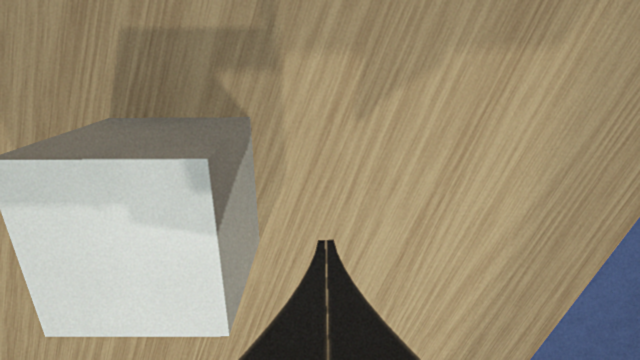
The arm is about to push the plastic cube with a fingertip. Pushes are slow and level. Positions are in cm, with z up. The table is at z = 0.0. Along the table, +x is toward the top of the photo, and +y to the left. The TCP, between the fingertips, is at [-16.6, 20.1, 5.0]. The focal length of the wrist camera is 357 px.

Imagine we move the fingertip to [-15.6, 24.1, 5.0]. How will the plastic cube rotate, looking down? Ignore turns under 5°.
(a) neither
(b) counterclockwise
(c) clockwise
b

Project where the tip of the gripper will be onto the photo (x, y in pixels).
[178, 216]

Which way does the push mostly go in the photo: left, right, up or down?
left

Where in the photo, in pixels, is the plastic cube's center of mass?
[161, 212]

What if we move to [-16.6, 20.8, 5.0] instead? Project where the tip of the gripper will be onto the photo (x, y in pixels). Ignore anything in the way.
[304, 247]

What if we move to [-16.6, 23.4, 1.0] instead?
[241, 192]

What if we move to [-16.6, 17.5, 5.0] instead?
[419, 247]

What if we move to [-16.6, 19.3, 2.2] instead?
[350, 204]
